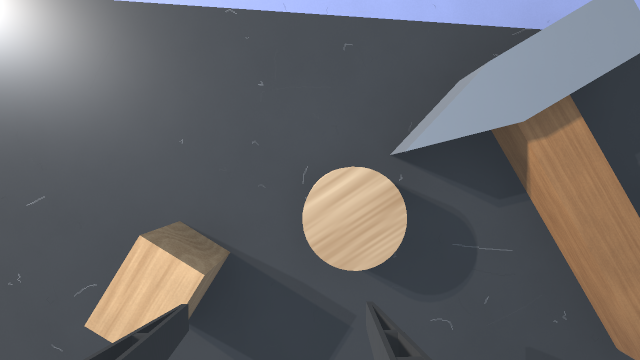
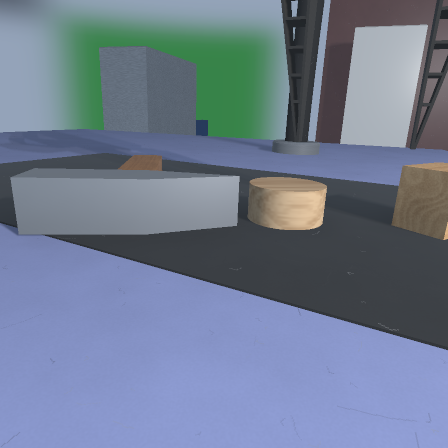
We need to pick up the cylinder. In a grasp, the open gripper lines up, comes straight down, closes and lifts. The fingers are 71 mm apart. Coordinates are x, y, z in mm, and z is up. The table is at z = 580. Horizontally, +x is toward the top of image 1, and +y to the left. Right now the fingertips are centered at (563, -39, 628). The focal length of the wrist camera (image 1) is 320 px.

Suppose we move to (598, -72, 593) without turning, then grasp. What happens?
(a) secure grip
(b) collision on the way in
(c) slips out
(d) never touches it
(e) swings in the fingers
a

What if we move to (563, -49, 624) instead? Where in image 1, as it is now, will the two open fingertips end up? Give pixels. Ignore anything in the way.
(217, 312) and (389, 310)

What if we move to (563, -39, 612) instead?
(203, 300) and (360, 298)

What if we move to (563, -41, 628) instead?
(195, 317) and (373, 314)
